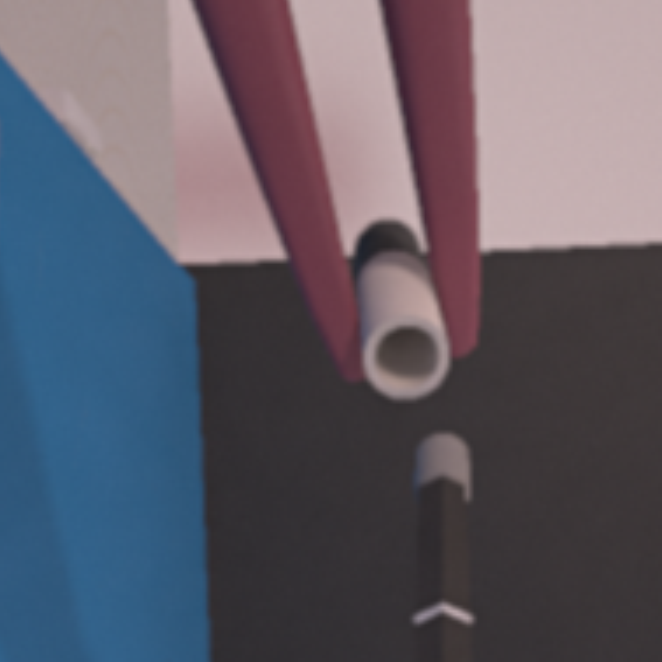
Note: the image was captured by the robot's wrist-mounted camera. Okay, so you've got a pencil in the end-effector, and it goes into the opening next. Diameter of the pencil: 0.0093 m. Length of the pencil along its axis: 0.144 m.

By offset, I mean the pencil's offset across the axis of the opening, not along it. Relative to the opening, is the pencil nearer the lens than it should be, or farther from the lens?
Farther
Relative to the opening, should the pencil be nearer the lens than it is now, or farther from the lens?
Nearer
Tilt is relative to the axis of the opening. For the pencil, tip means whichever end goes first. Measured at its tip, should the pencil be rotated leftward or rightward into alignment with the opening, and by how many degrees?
Leftward, 6.0°
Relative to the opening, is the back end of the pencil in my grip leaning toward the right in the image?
No
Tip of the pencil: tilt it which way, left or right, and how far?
6.0° to the left
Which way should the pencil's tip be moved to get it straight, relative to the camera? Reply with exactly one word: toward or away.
away
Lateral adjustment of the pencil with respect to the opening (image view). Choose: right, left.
Left
